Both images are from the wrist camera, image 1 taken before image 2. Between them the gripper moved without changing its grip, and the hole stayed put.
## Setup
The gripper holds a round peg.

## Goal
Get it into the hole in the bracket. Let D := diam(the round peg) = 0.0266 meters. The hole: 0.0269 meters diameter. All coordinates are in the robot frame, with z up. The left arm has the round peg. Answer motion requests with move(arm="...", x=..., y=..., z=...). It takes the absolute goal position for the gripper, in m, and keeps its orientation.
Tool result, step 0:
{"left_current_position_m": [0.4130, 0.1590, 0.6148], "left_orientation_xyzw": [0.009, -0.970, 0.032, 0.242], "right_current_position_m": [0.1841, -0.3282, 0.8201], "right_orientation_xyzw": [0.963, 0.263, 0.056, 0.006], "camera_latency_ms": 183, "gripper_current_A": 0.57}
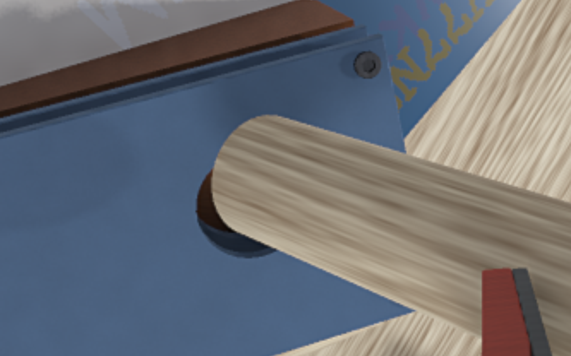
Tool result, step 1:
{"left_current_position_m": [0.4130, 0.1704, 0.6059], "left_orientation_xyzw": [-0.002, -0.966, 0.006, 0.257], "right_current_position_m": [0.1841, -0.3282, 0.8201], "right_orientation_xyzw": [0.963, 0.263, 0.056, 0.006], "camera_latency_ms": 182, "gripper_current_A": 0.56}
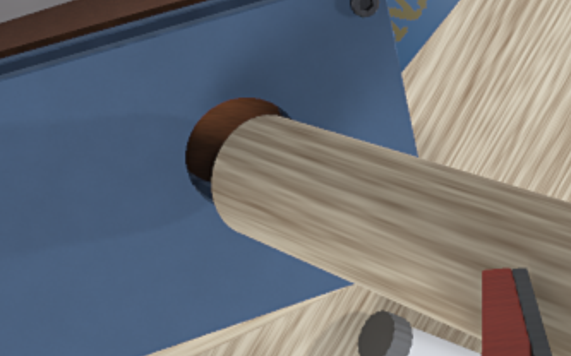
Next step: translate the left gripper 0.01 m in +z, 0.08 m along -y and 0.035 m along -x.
move(arm="left", x=0.3780, y=0.0904, z=0.6159)
